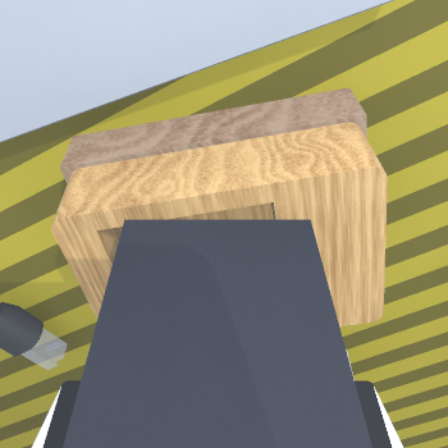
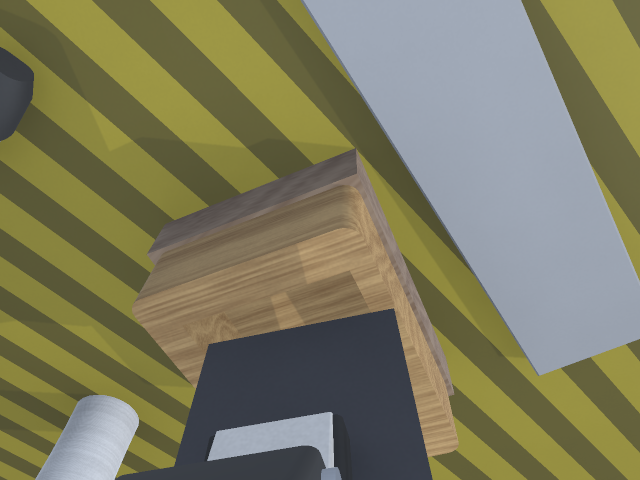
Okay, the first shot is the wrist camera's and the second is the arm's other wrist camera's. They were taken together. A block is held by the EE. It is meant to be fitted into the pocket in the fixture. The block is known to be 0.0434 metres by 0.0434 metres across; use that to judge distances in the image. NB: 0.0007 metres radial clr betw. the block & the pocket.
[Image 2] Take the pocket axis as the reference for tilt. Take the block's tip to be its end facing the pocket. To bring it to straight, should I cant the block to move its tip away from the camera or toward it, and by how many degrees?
Tip toward the camera, 3°
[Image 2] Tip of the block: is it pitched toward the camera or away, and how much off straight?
Away, 3°
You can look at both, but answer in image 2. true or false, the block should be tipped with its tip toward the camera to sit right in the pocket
true
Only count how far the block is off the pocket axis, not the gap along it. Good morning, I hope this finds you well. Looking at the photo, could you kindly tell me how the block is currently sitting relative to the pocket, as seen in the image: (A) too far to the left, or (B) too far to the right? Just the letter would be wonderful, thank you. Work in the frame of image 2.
B
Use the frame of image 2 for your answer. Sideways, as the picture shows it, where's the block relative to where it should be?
Too far right
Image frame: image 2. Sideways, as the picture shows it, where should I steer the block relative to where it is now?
Further left
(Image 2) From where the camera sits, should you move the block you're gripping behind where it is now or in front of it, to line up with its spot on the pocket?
In front
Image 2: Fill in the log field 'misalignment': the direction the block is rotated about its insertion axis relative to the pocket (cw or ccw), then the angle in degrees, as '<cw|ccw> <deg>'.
cw 10
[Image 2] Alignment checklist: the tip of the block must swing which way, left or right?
right
